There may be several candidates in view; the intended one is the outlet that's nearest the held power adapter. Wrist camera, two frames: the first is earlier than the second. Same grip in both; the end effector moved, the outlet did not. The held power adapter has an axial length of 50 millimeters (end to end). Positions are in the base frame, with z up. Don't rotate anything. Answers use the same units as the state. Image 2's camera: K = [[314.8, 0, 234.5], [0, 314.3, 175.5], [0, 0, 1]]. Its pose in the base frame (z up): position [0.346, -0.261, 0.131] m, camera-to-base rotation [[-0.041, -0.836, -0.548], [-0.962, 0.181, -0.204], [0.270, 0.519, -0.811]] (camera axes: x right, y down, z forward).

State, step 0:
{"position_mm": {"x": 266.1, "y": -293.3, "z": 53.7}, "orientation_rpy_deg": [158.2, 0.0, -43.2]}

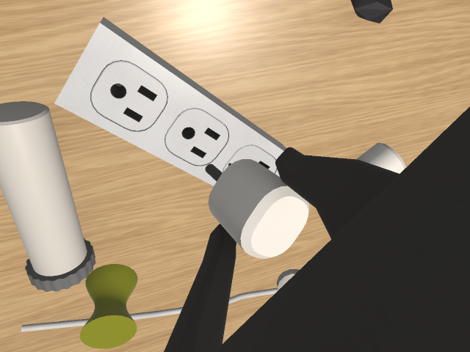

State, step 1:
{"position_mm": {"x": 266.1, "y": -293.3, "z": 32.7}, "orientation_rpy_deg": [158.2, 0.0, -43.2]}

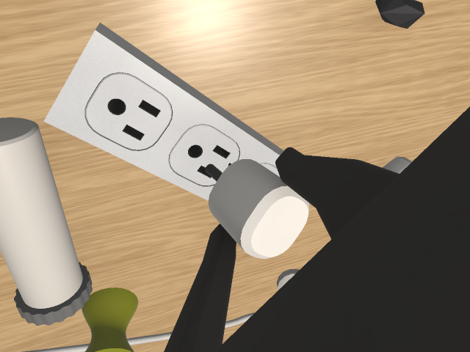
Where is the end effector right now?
{"x": 266.1, "y": -293.3, "z": 32.7}

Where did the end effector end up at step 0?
{"x": 266.1, "y": -293.3, "z": 53.7}

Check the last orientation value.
[158.2, 0.0, -43.2]
